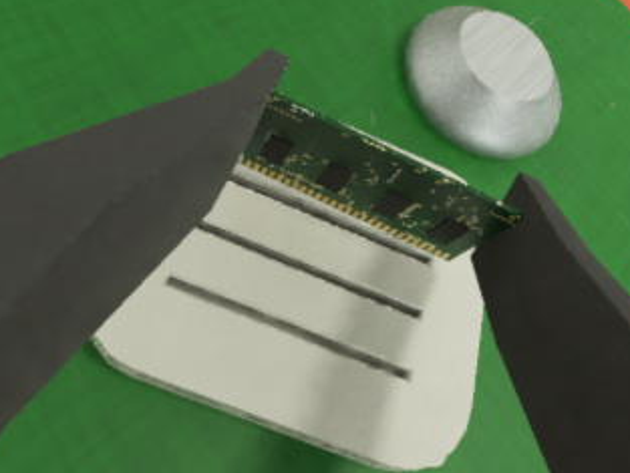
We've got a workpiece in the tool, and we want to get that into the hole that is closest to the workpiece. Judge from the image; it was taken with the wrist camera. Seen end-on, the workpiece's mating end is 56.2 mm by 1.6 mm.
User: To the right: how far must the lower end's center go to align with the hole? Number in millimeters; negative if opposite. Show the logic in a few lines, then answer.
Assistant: Lower end at [346, 210], hole at [327, 216]
Gap along the axis ≈ 4.1 mm
Pushed straight in, it lands at [340, 216]
Its miss has a component of 13.0 px to the right
Scale that way ≈ 3.94 px/mm
Offset = 13.0 / 3.94 = 3.3 mm
Final answer: -3.3
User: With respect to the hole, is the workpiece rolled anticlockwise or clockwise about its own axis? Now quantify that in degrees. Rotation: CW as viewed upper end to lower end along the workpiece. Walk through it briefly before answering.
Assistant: Across its lower end, its midline runs from [243, 161] to [445, 257]
Matched to the hole, that would run from [241, 165] to [446, 253]
So it's rolled about 2° clockwise
Final answer: 2 degrees clockwise
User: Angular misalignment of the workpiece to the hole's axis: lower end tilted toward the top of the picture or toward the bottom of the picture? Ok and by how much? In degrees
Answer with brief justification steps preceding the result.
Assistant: Lower end at [346, 210]
30 mm back along its center line: [392, 163]
If it were straight, that would be at [394, 158]
The difference has a component of 5.3 px toward the bottom of the picture
At about 4.56 px/mm, that's 5.3 / 4.56 = 1.2 mm
Its upper end leans asin(1.2 / 30) = 2° that way, so its lower end points toward the top of the picture
Final answer: 2 degrees up
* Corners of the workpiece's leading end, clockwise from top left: [244, 158], [446, 254], [445, 260], [241, 164]
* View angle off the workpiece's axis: 26 degrees
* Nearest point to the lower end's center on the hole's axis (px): [332, 211]
